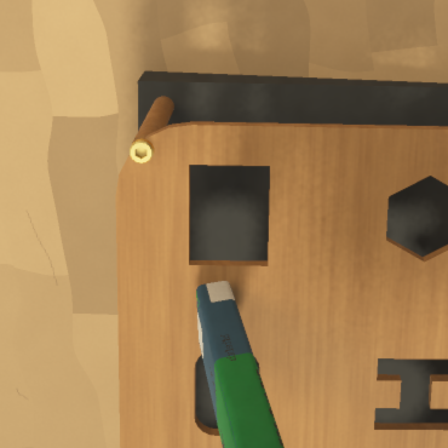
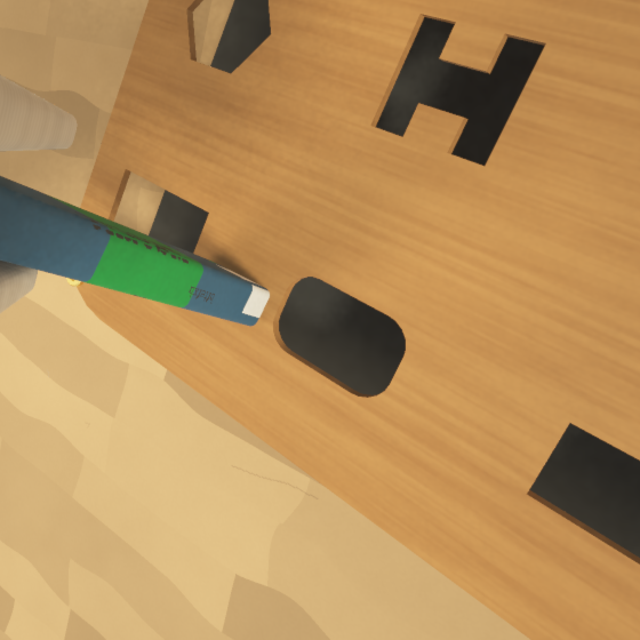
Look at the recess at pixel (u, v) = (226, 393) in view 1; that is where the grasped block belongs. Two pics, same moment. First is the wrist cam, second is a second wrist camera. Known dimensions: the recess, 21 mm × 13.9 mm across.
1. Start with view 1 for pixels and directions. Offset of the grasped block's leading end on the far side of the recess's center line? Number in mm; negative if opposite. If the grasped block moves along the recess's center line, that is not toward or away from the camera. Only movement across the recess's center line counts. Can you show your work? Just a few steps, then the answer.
View 1: tip at [214, 313], recess at [226, 393]
View 2: tip at [229, 292], recess at [335, 335]
Let g be the gap along the axis, d the offset away from view 1's camera, and s the offset to the right in view 1
s ≈ -4.4 mm
In view 1 it looks -14.5 mm out along the axis: 0.62 g + 0.78 d + 0.02 s = -14.5
In view 2 it looks 14.7 mm out along the axis: 0.41 g - 0.58 d - 0.7 s = 14.7
Solving: g = 1.0 mm, d = -19.3 mm
So: -19.3

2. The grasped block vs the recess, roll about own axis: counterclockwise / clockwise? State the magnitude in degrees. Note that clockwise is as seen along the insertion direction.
counterclockwise, 3 degrees

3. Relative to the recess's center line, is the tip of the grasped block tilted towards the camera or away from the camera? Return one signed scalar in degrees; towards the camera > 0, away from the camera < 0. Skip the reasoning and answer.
-2

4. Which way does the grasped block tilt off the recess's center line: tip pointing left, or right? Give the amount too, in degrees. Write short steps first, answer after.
Tip at [214, 313]
30 mm back along its center line: [242, 414]
If it were straight, that would be at [200, 419]
The difference has a component of 41.4 px right
At about 5.93 px/mm, that's 41.4 / 5.93 = 7.0 mm
Its tail end leans asin(7.0 / 30) = 13° that way, so its tip points left
So: left, 13 degrees
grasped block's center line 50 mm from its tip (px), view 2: [46, 230]
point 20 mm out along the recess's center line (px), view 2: [275, 351]
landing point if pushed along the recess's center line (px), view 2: [232, 292]
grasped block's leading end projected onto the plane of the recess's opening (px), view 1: [215, 310]

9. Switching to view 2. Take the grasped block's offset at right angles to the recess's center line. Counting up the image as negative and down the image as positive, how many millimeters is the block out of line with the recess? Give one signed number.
-10.2 mm

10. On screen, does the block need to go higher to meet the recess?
No

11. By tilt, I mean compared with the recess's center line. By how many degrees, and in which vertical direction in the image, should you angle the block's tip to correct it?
11° up
